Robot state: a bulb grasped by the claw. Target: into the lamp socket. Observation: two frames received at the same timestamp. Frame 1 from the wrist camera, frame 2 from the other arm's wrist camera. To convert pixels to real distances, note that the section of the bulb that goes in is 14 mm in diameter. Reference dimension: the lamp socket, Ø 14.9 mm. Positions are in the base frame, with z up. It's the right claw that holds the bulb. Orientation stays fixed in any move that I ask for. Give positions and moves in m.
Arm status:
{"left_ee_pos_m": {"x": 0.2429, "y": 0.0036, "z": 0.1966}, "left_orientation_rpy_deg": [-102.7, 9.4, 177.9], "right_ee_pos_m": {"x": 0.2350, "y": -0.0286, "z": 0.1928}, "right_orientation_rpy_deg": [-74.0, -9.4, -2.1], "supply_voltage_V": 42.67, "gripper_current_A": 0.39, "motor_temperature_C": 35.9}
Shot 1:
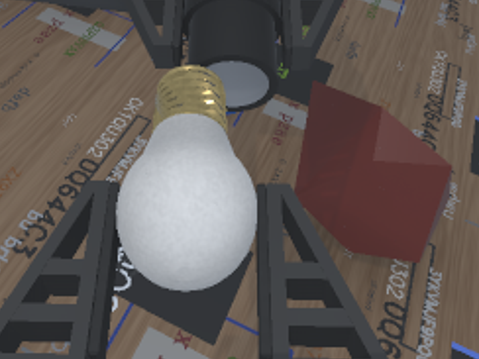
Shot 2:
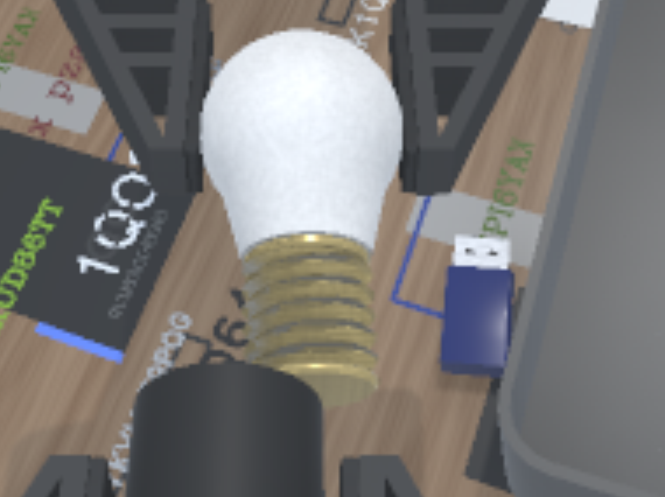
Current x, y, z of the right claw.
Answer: {"x": 0.2350, "y": -0.0286, "z": 0.1928}
